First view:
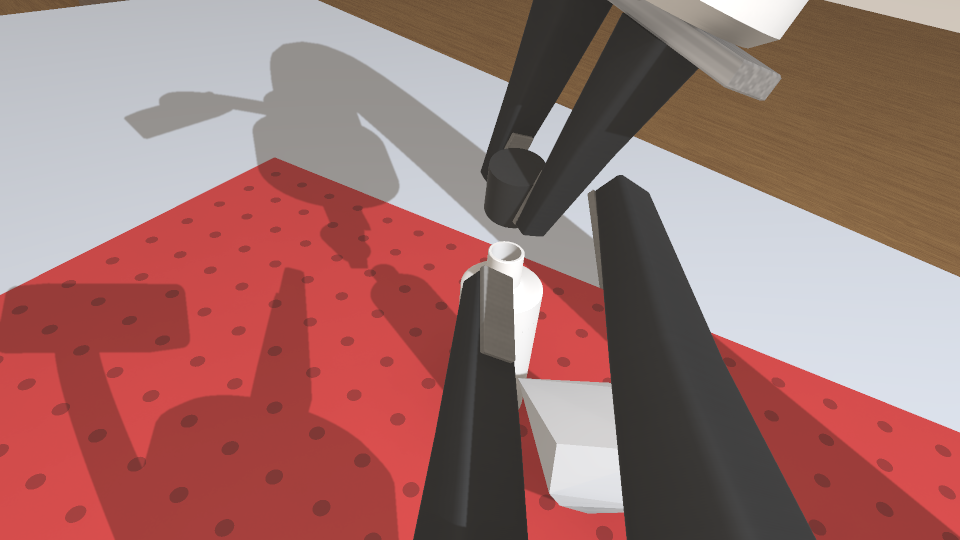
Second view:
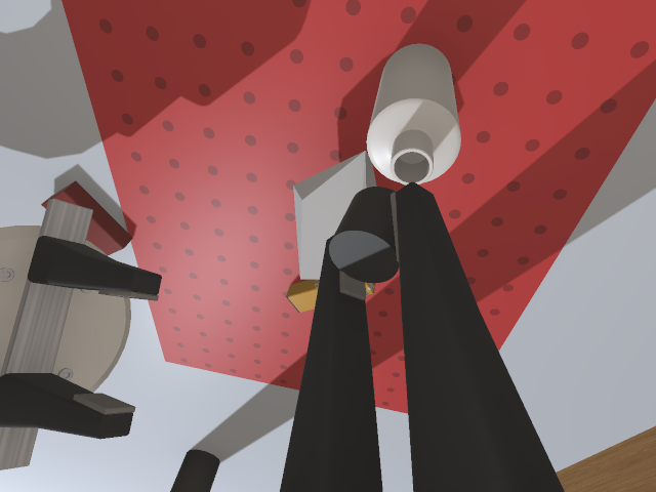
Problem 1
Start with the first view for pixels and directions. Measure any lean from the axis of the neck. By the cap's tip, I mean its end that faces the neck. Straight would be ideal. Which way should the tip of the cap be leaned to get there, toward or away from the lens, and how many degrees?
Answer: Toward the lens, 11°

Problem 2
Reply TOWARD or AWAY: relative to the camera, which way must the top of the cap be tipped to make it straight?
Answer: AWAY

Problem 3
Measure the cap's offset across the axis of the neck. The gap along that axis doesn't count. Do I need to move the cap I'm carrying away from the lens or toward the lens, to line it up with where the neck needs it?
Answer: I need to move it away from the lens.

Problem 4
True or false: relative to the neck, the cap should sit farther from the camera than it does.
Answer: True

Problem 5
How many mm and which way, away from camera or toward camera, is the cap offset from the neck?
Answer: 7 mm toward the camera.
